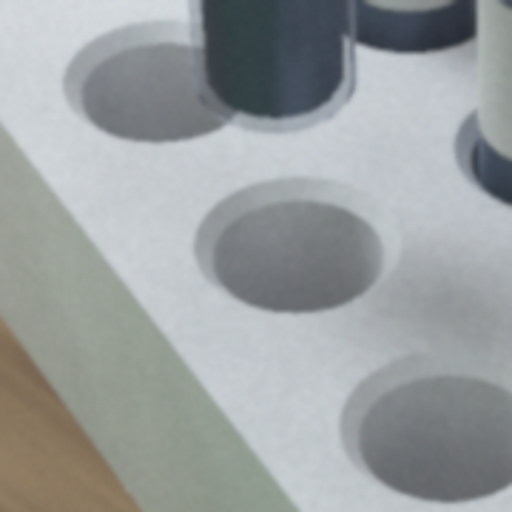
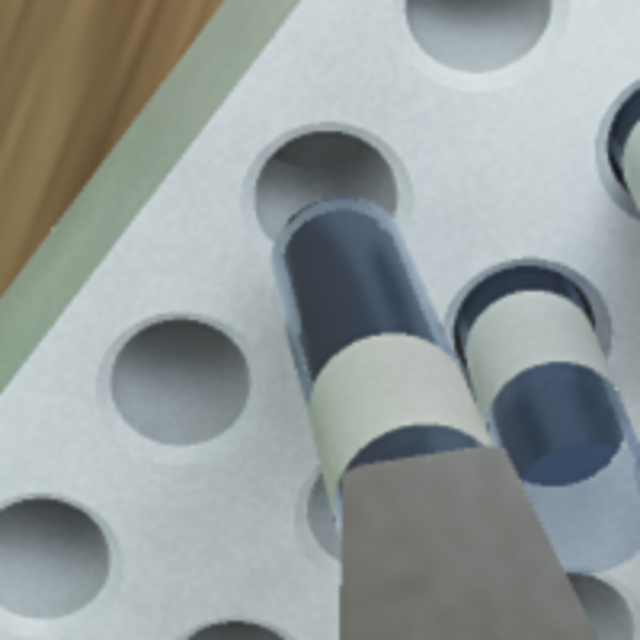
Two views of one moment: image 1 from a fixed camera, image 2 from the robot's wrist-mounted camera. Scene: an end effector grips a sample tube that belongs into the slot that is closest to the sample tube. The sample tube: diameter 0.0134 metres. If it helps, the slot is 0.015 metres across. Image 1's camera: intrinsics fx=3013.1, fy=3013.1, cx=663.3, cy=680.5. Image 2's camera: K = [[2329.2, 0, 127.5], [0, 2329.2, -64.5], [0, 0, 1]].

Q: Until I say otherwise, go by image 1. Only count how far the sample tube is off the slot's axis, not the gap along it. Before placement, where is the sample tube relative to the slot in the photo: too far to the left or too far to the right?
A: It's too far to the left.
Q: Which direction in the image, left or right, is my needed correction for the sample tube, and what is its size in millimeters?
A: Right, 1.0 mm
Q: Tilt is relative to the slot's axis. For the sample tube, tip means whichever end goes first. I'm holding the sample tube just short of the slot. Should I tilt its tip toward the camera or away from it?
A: Away from the camera.
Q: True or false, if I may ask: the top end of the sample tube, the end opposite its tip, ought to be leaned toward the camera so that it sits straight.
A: True
